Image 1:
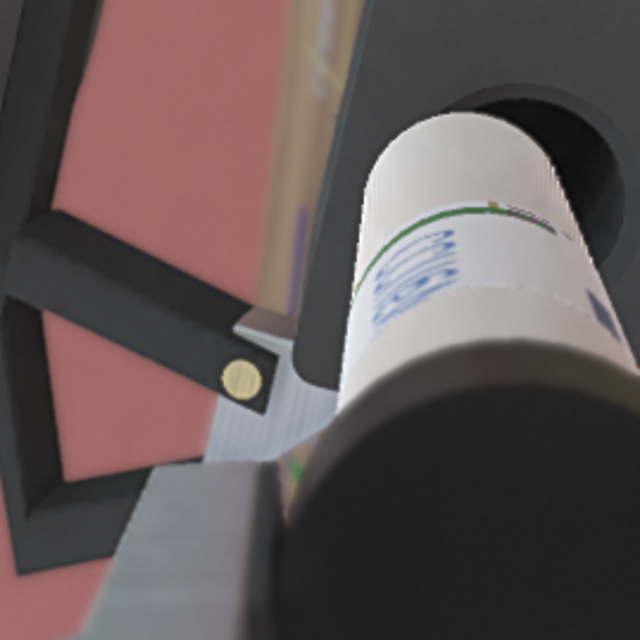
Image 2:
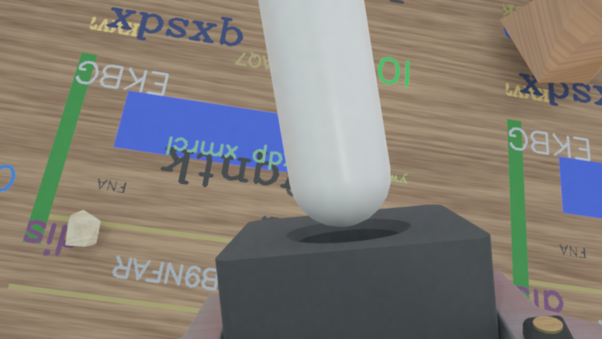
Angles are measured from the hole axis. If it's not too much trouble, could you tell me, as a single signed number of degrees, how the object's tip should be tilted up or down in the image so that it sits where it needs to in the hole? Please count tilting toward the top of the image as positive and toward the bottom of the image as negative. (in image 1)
+4.0°
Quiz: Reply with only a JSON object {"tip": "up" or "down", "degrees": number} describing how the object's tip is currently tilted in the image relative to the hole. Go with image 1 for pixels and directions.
{"tip": "down", "degrees": 4.0}
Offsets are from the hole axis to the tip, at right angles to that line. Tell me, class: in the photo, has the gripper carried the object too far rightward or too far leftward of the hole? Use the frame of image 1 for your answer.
It has carried it too far leftward.
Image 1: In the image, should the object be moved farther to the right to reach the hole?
Yes
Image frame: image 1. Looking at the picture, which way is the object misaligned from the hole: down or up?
Up
